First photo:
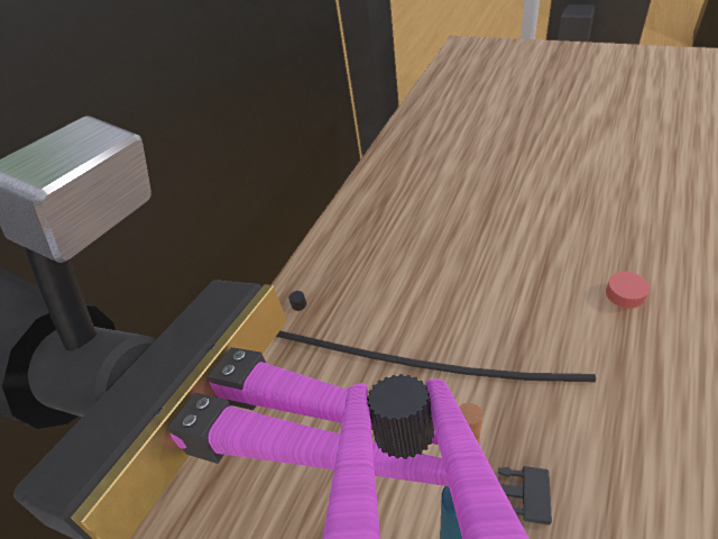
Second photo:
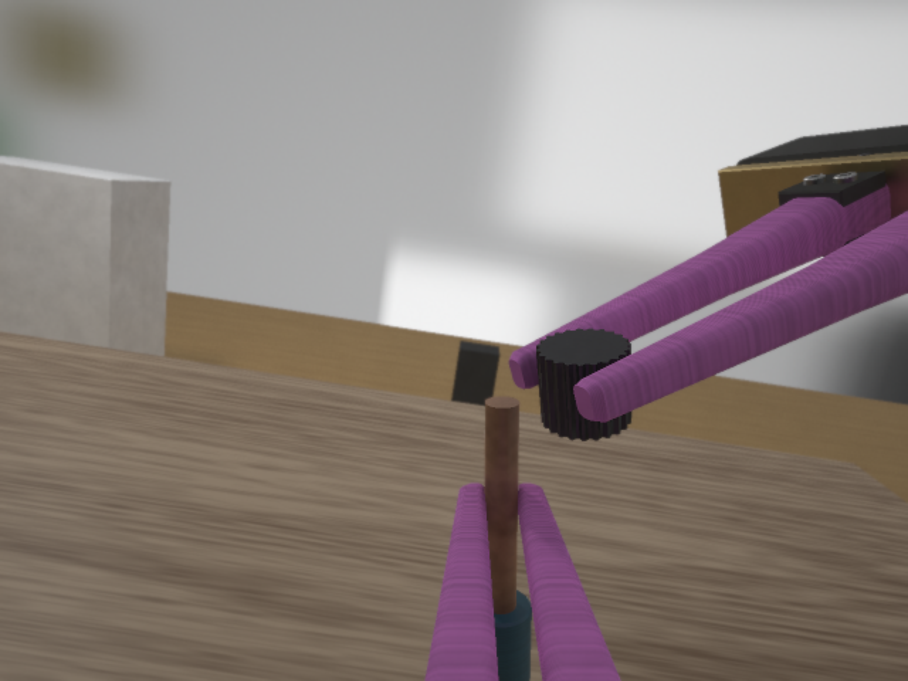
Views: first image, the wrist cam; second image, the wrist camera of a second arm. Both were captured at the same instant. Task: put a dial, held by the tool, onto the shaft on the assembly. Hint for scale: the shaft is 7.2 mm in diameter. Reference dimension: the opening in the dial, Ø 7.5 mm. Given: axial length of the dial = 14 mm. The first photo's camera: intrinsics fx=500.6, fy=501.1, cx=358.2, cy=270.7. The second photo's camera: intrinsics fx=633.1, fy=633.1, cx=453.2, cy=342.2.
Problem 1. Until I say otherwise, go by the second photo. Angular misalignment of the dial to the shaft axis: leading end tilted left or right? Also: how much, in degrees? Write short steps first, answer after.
Leading end at (585, 417)
10 mm back along its center line: (583, 368)
If it were straight, that would be at (588, 365)
The difference has a component of 5.0 px left
At about 5.68 px/mm, that's 5.0 / 5.68 = 0.9 mm
Its rear end leans asin(0.9 / 10) = 5° that way, so its leading end points right
Answer: Right, 5 degrees
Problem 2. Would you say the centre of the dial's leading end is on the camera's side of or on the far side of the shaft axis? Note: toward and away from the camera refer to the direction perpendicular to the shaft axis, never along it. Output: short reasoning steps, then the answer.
The second photo: leading end at (585, 417), shaft at (502, 402)
The first photo: leading end at (404, 434), shaft at (469, 413)
Let g be the gap along the axis, d the offset away from the second photo's camera, and s the offset to the right in the second photo
s ≈ 16.3 mm
In the second photo it looks -2.6 mm out along the axis: 0.94 g + 0.34 d - 0.02 s = -2.6
In the first photo it looks -16.9 mm across the axis (right is positive): 0.96 d - 0.3 s = -16.9
Solving: g = 2.1 mm, d = -12.5 mm
Answer: Camera's side
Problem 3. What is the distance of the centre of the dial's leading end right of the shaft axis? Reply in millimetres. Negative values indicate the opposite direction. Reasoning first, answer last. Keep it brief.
Leading end at (585, 417), shaft at (502, 402)
Gap along the axis ≈ 2.2 mm
Pushed straight on, it lands at (585, 428)
Its miss has a component of 83.6 px right
Scale that way ≈ 5.14 px/mm
Offset = 83.6 / 5.14 = 16.3 mm
Answer: 16.3
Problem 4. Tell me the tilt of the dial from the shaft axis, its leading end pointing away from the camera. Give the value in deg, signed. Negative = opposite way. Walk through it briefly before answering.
If it were straight, the dial would be seen about 69° from end-on
It's seen about 60° from end-on
Its rear end leans 69 - 60 = 9° towards the camera, so its leading end points away from the camera
Answer: 9
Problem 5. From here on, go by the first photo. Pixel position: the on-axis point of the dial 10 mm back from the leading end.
(399, 408)
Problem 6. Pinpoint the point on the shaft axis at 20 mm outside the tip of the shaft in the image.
(473, 366)
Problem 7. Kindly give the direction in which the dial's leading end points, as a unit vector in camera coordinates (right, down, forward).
[0.16, 0.86, 0.49]
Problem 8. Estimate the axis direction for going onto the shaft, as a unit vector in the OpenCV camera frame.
[0.08, 0.78, 0.62]
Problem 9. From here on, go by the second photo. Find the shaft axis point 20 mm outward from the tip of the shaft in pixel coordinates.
(503, 307)
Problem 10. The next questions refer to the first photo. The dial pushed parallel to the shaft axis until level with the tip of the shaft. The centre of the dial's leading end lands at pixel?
(404, 439)
